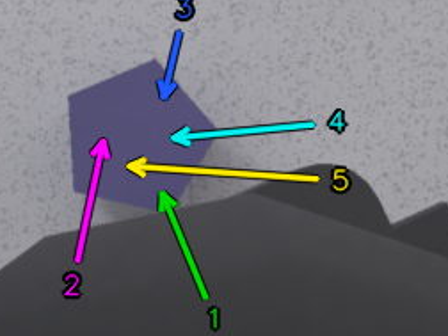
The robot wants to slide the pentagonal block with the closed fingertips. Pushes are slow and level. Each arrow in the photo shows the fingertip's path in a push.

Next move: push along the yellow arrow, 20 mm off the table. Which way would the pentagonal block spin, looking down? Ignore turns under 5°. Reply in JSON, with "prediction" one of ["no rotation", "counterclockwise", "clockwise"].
{"prediction": "clockwise"}
